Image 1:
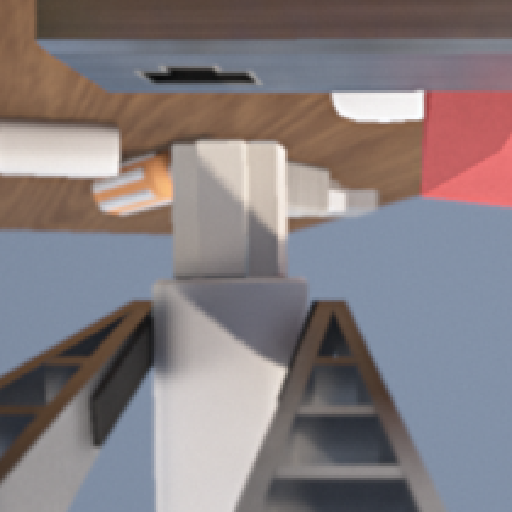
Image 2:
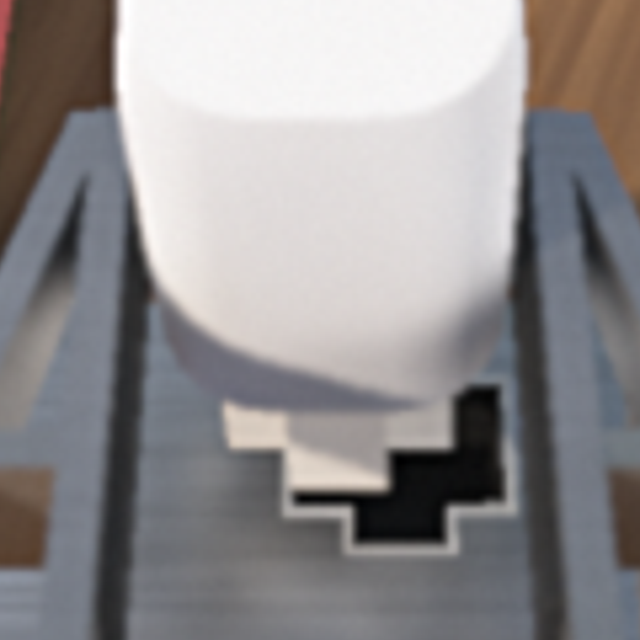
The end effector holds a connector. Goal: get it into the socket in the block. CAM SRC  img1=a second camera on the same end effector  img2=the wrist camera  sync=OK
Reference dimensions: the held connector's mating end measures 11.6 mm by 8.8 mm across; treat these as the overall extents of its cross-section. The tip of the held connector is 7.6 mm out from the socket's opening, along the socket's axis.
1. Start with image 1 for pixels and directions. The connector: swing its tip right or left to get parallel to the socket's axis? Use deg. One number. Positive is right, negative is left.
2
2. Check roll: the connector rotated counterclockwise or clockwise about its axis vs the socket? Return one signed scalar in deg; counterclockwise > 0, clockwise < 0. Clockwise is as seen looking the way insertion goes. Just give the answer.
-1
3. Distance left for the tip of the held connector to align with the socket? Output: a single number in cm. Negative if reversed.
0.33
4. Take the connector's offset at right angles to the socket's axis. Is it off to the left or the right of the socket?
right
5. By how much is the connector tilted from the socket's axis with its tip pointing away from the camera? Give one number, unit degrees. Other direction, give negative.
-2
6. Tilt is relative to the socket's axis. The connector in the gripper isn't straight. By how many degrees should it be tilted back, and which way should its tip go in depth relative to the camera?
2°, tip away from the camera
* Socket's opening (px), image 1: [200, 77]
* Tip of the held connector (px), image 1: [229, 145]
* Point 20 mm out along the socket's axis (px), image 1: [197, 254]
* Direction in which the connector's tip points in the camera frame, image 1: [-0.02, -1.00, 0.03]
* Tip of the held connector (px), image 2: [339, 389]
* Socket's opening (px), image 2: [398, 445]
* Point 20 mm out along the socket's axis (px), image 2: [406, 320]
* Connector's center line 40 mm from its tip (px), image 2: [320, 35]
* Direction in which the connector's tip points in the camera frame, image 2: [0.02, 0.54, 0.84]
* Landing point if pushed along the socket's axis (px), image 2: [339, 434]
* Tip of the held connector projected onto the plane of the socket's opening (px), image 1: [230, 79]
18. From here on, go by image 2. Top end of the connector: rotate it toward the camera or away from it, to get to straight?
Toward
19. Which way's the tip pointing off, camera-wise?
Toward the camera.
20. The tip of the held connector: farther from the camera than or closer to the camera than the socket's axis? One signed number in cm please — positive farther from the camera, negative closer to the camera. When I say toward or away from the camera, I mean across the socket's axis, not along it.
0.05
